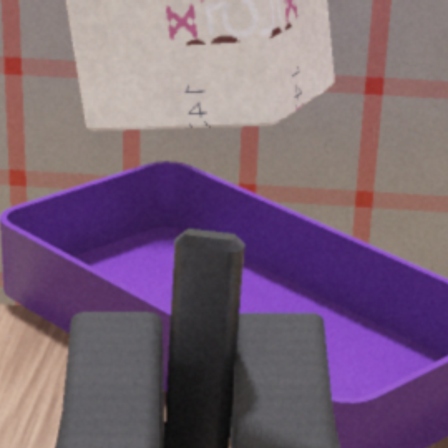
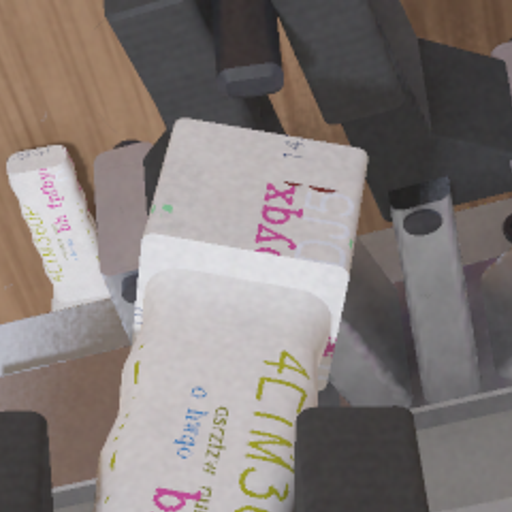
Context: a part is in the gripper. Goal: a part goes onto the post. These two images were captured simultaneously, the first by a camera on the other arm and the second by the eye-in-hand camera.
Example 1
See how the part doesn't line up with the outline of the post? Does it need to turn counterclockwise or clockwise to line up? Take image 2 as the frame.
counterclockwise
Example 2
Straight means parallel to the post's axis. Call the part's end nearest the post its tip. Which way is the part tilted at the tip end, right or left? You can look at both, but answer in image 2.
Right
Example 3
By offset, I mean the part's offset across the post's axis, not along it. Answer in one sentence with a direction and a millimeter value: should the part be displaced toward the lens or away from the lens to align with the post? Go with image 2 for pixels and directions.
It should be displaced 3.4 mm toward the lens.
